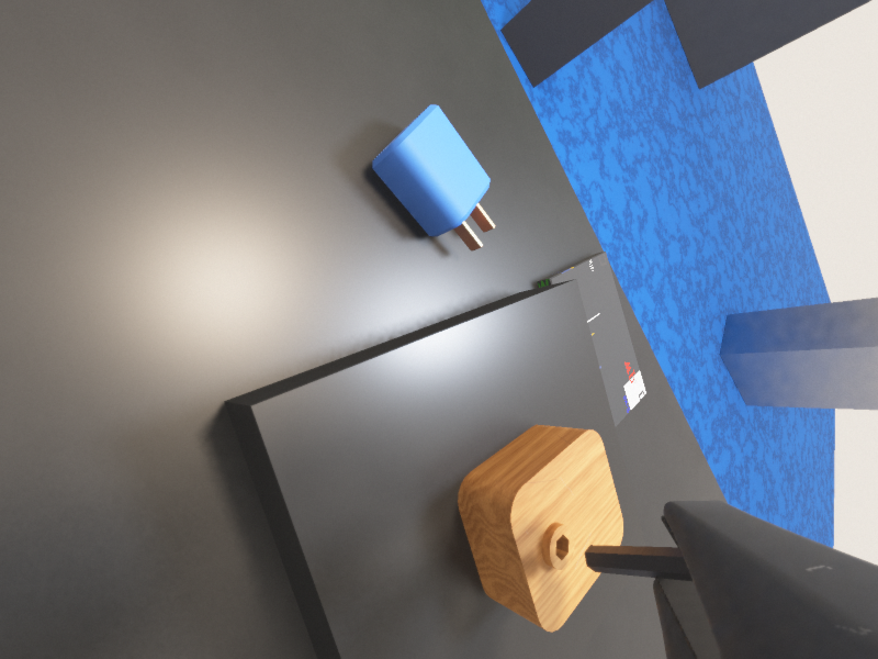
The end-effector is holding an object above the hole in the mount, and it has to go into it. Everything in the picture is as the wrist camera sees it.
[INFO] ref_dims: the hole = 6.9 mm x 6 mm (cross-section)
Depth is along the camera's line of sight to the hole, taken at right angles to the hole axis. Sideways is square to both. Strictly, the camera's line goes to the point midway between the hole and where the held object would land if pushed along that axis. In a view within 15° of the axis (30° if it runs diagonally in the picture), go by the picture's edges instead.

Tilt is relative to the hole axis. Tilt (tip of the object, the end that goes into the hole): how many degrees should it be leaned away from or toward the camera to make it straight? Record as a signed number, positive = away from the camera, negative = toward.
-13°
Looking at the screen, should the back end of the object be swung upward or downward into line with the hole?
downward
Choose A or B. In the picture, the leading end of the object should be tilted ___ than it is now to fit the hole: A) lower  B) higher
B
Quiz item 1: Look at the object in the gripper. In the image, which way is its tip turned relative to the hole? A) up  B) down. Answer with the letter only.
B
